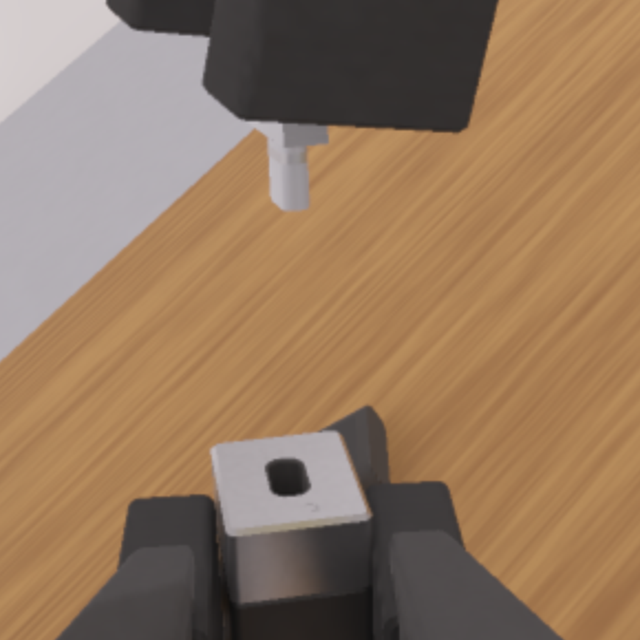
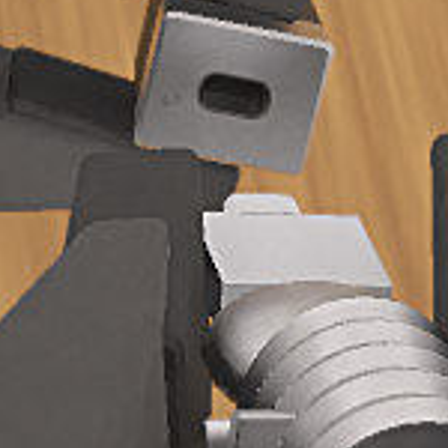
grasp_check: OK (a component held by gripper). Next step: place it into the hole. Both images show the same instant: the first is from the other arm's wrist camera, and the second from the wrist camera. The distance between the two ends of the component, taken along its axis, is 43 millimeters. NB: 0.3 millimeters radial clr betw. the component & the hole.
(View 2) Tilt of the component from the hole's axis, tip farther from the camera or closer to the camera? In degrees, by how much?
closer, 3°

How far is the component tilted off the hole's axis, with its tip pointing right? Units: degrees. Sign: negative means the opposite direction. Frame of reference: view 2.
-5

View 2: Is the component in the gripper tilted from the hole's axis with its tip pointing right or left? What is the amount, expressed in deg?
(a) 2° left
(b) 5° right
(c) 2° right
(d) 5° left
d

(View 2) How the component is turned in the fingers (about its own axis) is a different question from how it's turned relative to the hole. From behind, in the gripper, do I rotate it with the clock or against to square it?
against

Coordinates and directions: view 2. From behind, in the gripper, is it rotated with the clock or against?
with

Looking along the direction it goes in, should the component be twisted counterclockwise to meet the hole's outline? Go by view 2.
No.

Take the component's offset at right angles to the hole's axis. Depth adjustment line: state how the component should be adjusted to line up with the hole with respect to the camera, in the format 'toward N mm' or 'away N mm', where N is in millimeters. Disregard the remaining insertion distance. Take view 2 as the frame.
toward 1 mm

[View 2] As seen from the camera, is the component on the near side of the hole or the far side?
far
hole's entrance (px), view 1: [287, 476]
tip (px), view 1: [290, 203]
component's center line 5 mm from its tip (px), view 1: [287, 139]
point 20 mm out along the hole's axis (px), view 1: [277, 247]
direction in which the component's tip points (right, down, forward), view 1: [0.04, 0.97, 0.25]
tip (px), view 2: [258, 208]
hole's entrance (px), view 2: [234, 95]
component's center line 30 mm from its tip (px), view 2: [353, 412]
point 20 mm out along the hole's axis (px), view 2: [249, 175]
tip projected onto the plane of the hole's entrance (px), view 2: [239, 111]
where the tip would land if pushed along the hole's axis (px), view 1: [300, 470]

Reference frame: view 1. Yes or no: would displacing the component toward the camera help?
Yes

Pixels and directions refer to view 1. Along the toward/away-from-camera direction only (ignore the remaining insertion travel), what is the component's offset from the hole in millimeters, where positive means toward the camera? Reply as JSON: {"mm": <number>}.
{"mm": -1}
